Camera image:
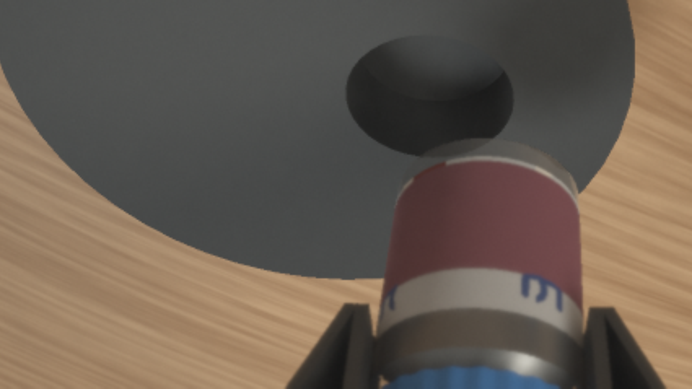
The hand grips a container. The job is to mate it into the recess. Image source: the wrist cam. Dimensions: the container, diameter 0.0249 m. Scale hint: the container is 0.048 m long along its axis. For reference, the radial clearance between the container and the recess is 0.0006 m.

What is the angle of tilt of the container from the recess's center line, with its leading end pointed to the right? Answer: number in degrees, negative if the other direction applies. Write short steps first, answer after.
Leading end at [488, 190]
20 mm back along its center line: [481, 307]
If it were straight, that would be at [487, 310]
The difference has a component of 5.9 px to the left
At about 8.11 px/mm, that's 5.9 / 8.11 = 0.7 mm
Its rear end leans asin(0.7 / 20) = 2° that way, so its leading end points to the right
Answer: 2

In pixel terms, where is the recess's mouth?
[429, 100]

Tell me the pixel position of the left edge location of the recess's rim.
[345, 95]

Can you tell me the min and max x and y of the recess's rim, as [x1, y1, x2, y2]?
[346, 35, 513, 157]

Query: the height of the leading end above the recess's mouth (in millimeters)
18.4 mm

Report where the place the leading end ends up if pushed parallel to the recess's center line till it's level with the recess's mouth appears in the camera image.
[489, 100]
